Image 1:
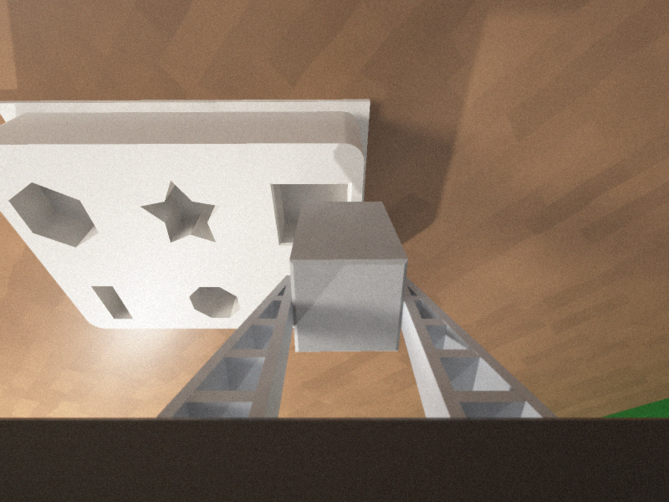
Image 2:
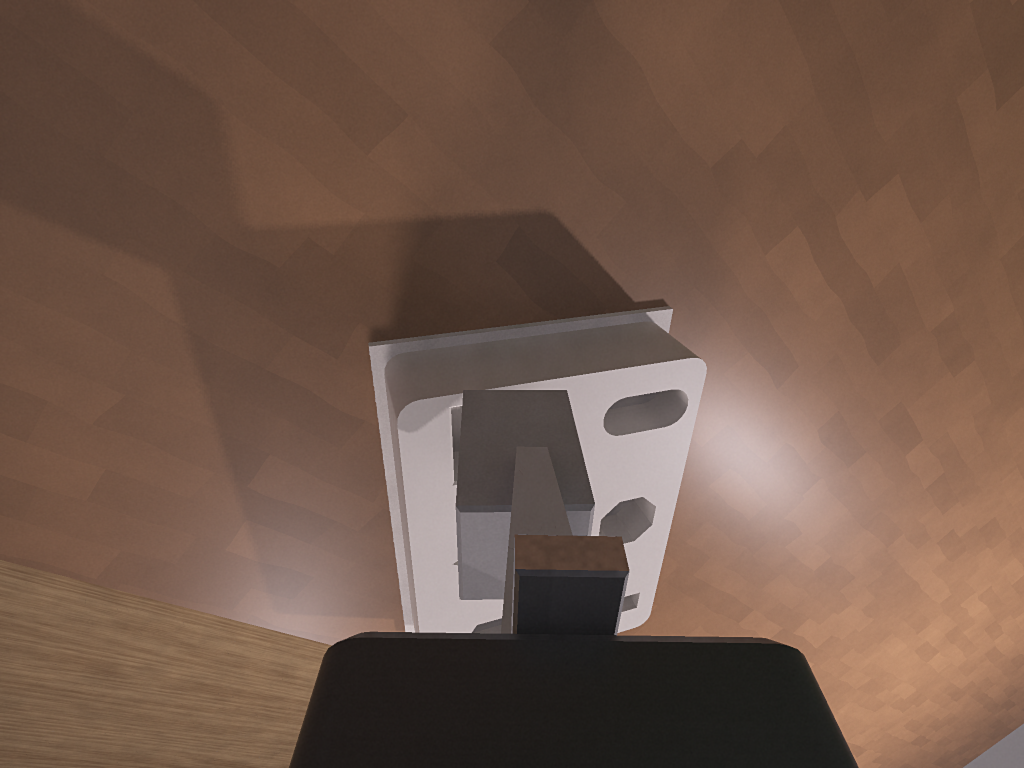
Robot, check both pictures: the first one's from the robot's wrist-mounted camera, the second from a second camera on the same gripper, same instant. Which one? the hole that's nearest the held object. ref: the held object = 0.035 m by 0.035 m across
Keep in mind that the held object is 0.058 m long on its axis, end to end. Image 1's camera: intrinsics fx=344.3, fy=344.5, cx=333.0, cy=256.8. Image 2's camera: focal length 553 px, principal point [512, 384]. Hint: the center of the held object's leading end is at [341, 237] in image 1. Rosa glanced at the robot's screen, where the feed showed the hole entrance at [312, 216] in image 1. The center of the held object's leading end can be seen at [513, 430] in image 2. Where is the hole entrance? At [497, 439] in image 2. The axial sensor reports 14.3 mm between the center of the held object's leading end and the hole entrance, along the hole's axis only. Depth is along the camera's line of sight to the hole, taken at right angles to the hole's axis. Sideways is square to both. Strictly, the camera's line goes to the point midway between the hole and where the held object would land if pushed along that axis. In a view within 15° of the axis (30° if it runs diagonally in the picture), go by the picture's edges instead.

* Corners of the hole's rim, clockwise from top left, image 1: [272, 185], [349, 184], [347, 243], [280, 244]
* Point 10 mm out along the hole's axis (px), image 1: [311, 229]
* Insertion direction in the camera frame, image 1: [0.00, -0.68, 0.74]
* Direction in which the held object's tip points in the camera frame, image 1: [-0.01, -0.45, 0.89]
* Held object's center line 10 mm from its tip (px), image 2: [515, 447]
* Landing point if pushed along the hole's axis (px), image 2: [501, 409]
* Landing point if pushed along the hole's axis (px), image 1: [341, 219]

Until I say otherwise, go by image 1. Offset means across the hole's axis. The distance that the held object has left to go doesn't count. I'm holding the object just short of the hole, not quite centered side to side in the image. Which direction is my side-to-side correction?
Leftward.

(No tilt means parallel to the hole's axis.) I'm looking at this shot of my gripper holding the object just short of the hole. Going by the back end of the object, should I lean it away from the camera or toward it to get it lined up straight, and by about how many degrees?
Away from the camera, 16°

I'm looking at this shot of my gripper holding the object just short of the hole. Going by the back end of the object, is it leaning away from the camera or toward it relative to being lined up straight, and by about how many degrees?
Toward the camera, 16°

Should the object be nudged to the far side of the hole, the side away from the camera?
No

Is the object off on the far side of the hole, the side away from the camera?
Yes

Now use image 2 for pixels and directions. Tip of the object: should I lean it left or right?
Left.

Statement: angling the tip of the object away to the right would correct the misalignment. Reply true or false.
false
